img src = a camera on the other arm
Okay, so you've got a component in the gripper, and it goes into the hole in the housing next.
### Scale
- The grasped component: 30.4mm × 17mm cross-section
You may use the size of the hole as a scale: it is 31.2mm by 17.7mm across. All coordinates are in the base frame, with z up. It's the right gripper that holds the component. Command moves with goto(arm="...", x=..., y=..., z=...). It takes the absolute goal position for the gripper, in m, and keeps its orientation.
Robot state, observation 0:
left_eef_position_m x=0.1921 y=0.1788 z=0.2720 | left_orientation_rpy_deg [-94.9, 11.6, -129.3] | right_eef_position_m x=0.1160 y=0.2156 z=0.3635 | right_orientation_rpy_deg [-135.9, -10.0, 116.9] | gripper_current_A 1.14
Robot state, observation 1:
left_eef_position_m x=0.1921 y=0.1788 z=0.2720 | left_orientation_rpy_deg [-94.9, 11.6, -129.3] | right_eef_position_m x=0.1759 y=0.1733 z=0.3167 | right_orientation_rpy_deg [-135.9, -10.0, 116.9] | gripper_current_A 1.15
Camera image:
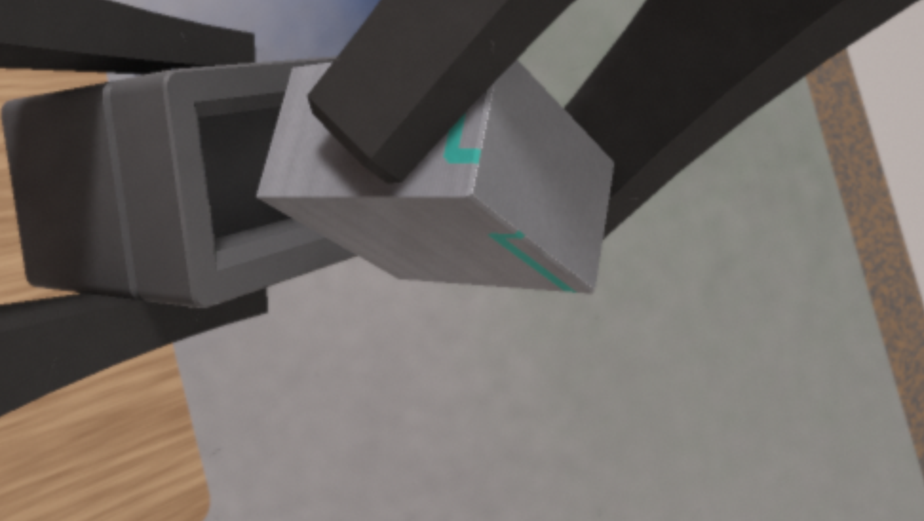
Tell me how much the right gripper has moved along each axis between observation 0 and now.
x=0.0599 y=-0.0423 z=-0.0468
